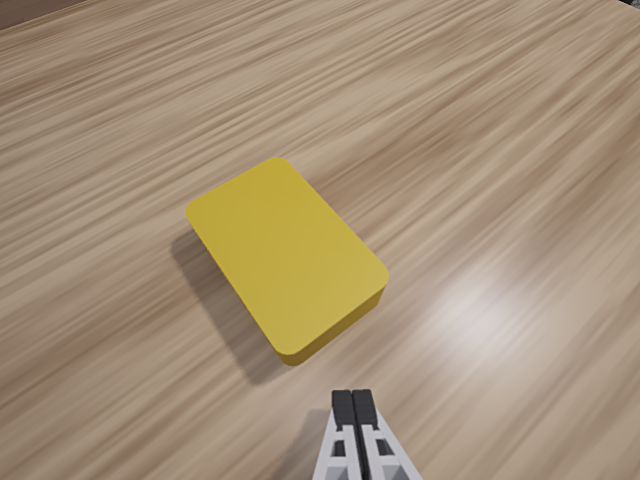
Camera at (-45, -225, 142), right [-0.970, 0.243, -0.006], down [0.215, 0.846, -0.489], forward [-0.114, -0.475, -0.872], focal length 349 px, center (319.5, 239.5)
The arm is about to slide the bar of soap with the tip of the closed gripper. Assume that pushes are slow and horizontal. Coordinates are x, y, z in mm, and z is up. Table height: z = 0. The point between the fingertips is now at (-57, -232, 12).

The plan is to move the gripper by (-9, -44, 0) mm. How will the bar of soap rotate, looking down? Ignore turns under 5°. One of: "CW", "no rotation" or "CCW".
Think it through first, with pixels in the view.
The push goes from (351, 404) to (341, 282).
In the view, it goes mostly up.
The center of mass is at (284, 253).
The push's line passes right of the center of mass.
Pushing up, right of the center of mass, turns it counterclockwise.
Answer: CCW

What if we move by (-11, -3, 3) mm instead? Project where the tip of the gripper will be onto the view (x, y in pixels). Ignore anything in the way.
(381, 384)
